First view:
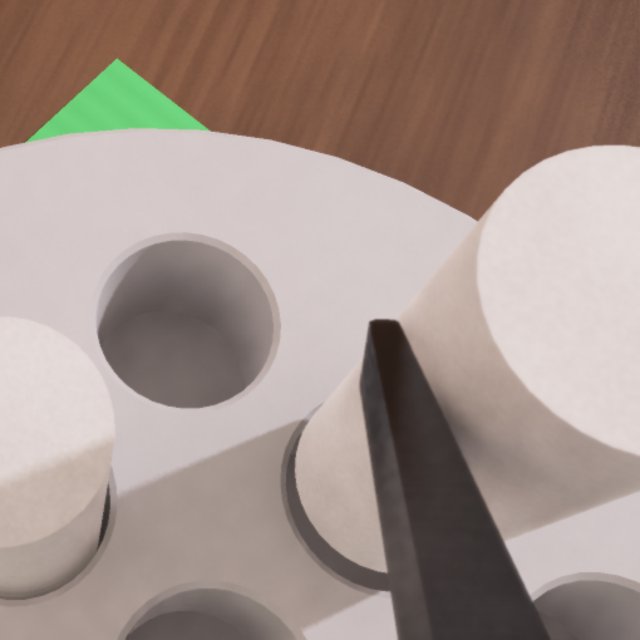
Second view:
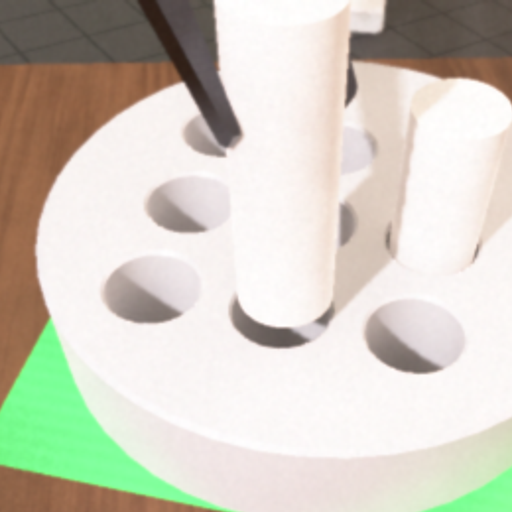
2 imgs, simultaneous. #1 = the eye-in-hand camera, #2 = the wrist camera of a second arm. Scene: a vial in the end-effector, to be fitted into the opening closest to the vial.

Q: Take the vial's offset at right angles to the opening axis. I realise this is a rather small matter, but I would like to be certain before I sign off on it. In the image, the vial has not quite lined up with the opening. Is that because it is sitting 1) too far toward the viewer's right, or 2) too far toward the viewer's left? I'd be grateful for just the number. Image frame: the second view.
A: 1

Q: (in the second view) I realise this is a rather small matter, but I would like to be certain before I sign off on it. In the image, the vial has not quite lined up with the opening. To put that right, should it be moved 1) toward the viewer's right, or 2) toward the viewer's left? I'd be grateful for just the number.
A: 2

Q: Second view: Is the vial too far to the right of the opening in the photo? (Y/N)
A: Y
